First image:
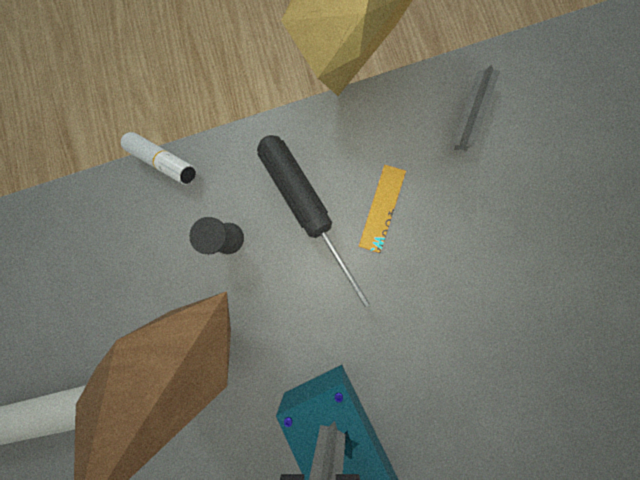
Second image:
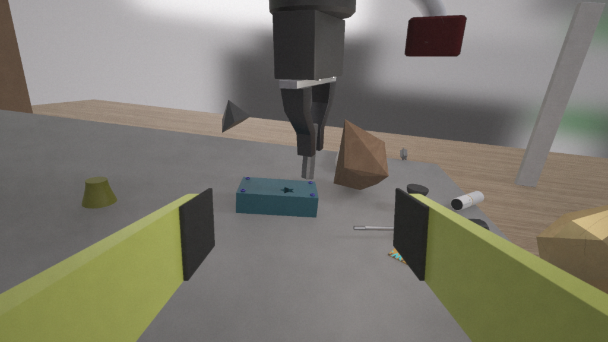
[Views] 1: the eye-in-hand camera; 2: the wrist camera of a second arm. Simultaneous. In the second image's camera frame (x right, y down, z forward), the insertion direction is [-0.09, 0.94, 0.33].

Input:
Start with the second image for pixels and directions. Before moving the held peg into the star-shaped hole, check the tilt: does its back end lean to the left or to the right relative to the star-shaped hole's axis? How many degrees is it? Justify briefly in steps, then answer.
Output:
Tip at (307,178)
10 mm back along its center line: (308,168)
If it were straight, that would be at (308,168)
The difference has a component of 0.1 px to the left
At about 1.05 px/mm, that's 0.1 / 1.05 = 0.1 mm
Its back end leans asin(0.1 / 10) = 1° that way, so its tip points to the right
Final answer: Left, 1 deg
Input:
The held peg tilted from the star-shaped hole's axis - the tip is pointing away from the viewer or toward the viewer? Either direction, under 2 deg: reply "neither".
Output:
Toward
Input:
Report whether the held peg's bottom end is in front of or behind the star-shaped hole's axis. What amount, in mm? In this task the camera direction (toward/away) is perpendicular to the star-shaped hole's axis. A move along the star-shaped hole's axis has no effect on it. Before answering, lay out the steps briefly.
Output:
The second image: tip at (307,178), star-shaped hole at (287,190)
The first image: tip at (332,432), star-shaped hole at (344,445)
Let g be the gap along the axis, d the offset away from the second image's camera, and s the offset to the right in the second image
s ≈ 19.1 mm
In the second image it looks 12.5 mm out along the axis: 0.92 g + 0.39 d - 0.01 s = 12.5
In the first image it looks -5.9 mm across the axis (right is positive): -0.93 d - 0.37 s = -5.9
Solving: g = 14.3 mm, d = -1.3 mm
Final answer: In front, 1.3 mm
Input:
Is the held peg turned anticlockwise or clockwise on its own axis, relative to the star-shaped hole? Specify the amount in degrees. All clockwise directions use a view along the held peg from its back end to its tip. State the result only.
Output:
Clockwise, 4 deg
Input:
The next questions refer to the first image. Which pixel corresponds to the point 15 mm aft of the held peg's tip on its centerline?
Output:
(327,463)
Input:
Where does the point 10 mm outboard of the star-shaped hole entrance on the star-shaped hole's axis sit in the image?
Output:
(345,463)
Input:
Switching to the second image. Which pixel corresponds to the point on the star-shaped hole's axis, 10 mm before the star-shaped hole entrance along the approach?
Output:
(288,180)
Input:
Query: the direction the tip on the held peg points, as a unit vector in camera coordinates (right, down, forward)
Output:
[-0.08, 0.97, 0.21]
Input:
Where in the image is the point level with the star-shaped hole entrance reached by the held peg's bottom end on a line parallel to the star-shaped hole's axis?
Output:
(306,192)
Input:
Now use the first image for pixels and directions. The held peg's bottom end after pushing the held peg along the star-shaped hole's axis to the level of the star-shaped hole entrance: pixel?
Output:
(332,411)
